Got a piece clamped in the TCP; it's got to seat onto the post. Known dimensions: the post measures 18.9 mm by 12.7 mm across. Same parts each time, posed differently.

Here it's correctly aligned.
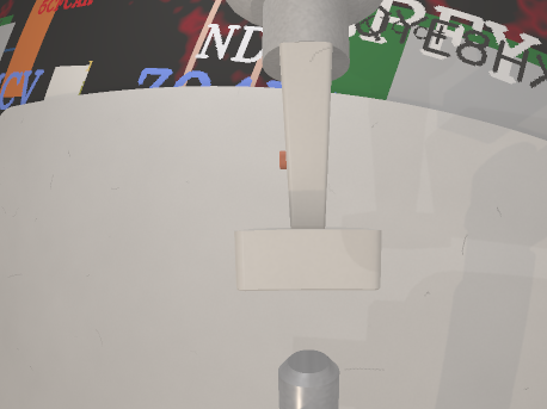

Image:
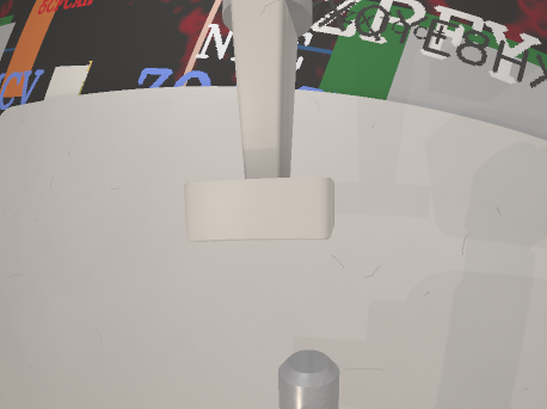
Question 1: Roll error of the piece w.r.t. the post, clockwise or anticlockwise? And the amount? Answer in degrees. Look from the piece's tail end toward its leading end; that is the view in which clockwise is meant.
clockwise, 5°
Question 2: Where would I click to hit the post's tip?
(308, 360)
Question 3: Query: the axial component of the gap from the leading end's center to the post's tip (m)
0.0261 m

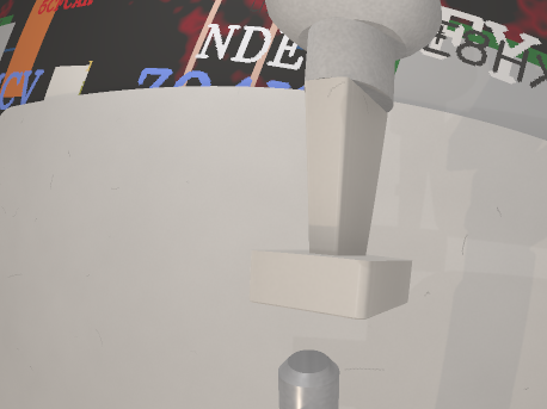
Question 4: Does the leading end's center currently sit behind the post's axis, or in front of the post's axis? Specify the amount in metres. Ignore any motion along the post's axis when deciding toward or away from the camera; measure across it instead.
behind, 0.0038 m
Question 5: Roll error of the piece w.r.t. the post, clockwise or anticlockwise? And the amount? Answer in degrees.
clockwise, 28°
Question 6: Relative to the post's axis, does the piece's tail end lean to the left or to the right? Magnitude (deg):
right, 4°
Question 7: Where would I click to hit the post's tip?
(308, 360)
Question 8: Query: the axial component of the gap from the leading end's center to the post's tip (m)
0.0116 m

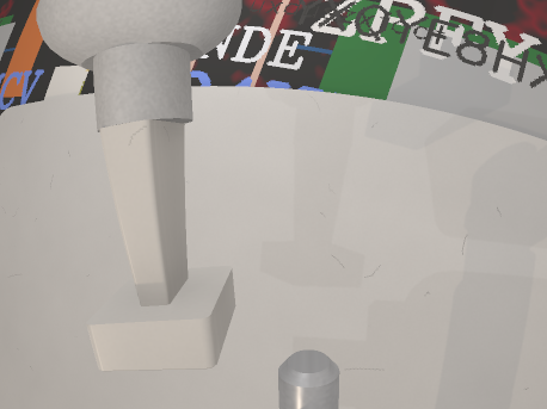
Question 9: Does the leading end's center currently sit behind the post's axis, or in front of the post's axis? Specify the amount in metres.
behind, 0.0059 m
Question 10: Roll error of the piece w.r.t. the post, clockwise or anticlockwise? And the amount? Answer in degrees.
anticlockwise, 2°
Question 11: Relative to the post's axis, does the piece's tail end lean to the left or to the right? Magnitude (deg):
left, 2°
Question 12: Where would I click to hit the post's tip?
(308, 360)
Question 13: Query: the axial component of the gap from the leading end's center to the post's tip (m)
0.0057 m

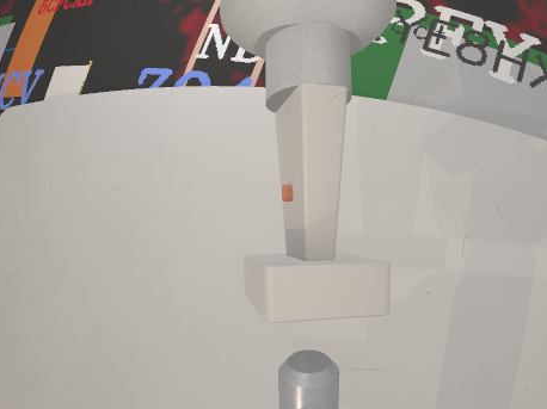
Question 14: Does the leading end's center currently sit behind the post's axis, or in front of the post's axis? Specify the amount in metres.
behind, 0.0054 m
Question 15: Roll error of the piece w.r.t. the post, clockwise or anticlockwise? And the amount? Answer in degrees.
anticlockwise, 16°
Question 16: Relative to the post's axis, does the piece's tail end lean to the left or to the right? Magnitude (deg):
0°
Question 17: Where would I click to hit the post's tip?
(308, 360)
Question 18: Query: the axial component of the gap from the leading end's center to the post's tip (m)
0.0107 m

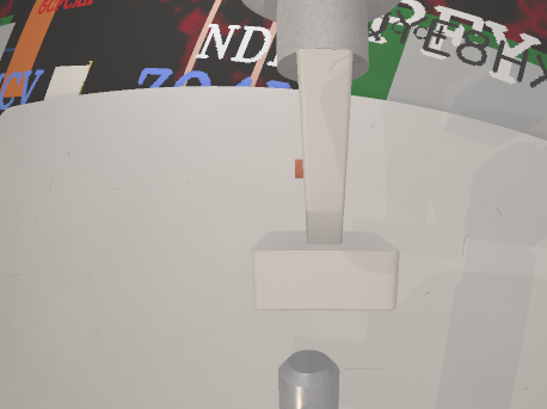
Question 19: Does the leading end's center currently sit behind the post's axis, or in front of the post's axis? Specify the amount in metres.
in front, 0.0003 m
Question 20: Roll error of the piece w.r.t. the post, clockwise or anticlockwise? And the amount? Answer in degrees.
0°
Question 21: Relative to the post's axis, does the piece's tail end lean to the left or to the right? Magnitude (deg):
0°
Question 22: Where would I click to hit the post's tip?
(308, 360)
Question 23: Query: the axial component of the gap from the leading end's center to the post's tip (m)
0.0149 m

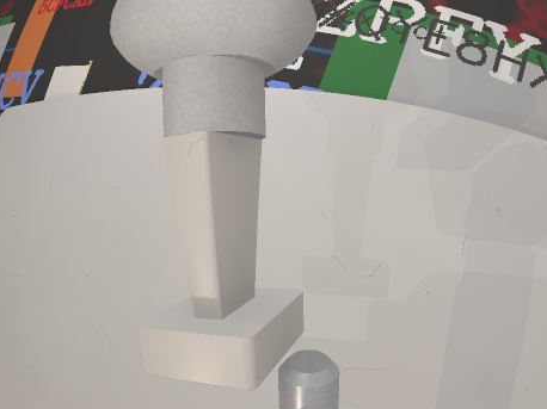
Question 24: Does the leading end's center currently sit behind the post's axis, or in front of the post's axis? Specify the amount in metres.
behind, 0.0026 m
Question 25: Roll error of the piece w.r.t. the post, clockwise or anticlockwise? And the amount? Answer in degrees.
clockwise, 16°
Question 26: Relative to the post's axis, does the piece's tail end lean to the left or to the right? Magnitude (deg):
left, 1°
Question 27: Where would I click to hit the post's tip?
(308, 360)
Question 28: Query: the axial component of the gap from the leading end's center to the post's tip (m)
0.0019 m

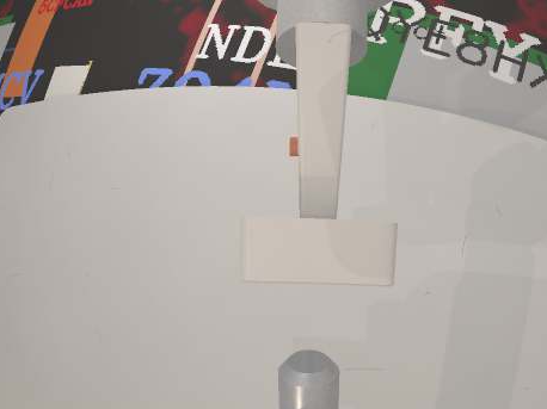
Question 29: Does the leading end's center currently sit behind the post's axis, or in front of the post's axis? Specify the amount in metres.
in front, 0.0043 m
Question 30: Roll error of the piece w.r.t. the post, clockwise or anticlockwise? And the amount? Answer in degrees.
0°
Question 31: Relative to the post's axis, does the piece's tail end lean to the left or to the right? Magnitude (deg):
right, 2°
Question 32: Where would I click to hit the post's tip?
(308, 360)
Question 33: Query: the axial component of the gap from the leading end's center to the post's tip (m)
0.0186 m
